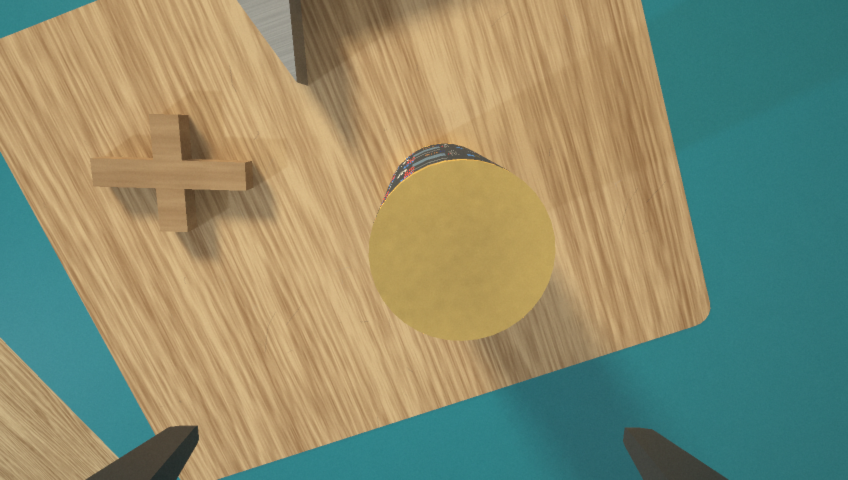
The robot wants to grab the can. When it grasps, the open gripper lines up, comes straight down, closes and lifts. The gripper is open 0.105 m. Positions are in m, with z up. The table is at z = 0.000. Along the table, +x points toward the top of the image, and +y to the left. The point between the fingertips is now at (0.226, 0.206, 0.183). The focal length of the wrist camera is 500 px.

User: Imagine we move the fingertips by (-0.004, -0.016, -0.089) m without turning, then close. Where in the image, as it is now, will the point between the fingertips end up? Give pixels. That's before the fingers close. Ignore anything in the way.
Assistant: (451, 313)

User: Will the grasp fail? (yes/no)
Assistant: yes
